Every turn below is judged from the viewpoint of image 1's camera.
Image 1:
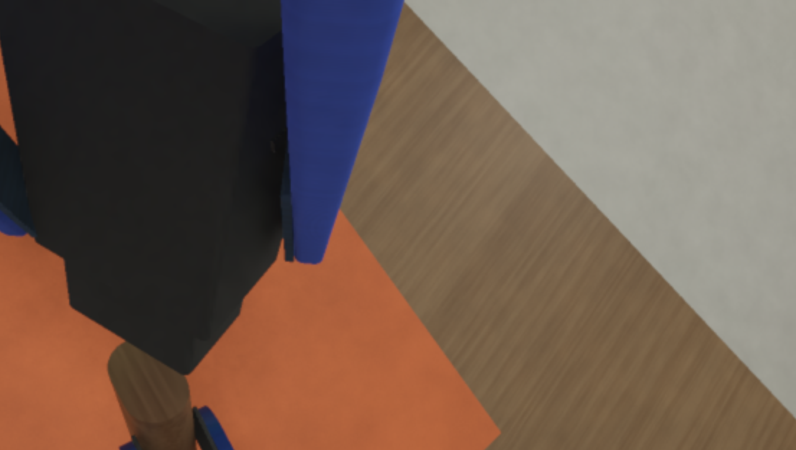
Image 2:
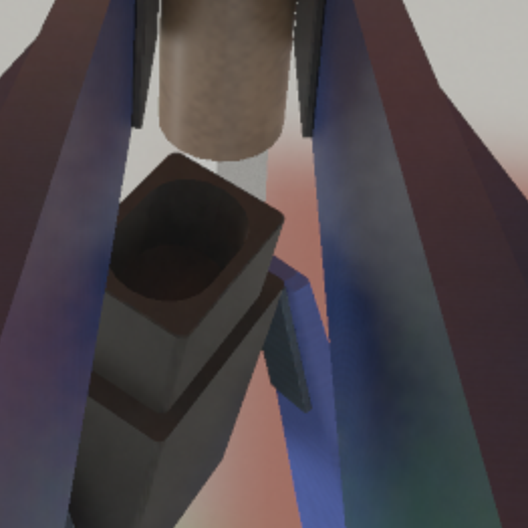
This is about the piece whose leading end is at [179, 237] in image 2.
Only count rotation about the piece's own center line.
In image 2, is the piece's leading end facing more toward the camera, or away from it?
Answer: Toward

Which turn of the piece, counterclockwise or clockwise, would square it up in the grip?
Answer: Counterclockwise
